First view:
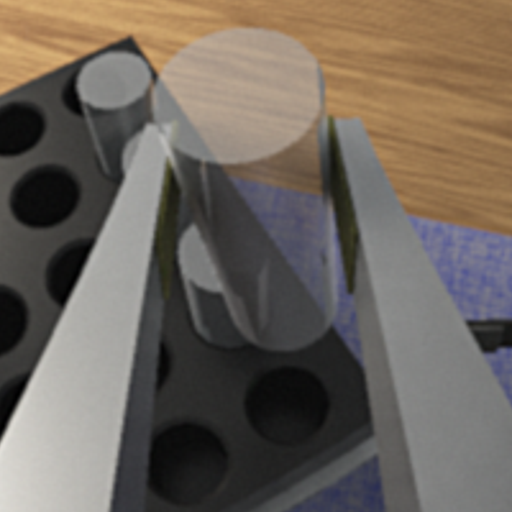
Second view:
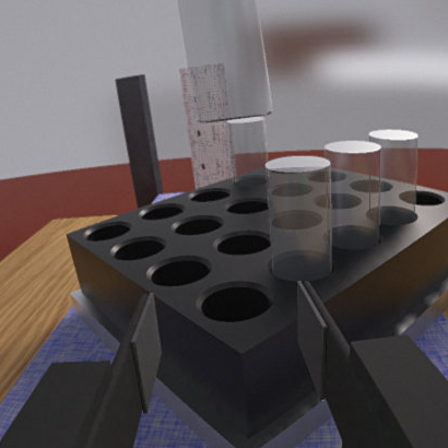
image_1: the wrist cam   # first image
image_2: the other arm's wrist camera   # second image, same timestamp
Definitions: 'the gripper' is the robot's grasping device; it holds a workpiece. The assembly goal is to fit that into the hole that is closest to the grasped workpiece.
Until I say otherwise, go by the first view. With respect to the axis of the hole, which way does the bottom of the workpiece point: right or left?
Right
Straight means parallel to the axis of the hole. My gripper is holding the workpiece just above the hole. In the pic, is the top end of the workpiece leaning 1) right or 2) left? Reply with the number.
2
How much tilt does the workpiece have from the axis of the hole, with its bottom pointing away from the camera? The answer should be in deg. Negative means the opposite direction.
1
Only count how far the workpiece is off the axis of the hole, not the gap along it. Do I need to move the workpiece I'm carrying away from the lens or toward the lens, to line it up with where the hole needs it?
I need to move it toward the lens.
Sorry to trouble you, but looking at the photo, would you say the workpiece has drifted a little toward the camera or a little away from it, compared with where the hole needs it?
away
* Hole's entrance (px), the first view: (289, 402)
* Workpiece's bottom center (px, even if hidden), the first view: (284, 302)
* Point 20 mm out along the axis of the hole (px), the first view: (291, 385)
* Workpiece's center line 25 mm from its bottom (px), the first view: (274, 260)
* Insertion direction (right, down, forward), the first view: [0.01, 0.58, 0.81]
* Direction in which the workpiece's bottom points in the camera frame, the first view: [0.12, 0.57, 0.81]
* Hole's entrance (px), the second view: (234, 300)
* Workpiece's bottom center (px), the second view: (234, 118)
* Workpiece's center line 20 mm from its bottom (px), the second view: (226, 62)
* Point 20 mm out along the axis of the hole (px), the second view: (230, 255)
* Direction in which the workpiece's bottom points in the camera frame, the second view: [0.15, 0.93, 0.33]
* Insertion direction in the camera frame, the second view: [0.13, 0.89, 0.43]
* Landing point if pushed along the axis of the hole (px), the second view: (251, 293)
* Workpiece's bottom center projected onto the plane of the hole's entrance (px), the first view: (279, 381)
